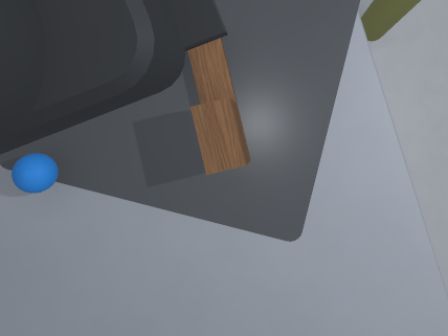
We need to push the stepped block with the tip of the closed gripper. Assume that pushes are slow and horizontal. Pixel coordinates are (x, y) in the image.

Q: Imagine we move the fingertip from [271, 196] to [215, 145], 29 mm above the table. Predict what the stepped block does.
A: It slides, and turns clockwise by about 10° (seen from above).
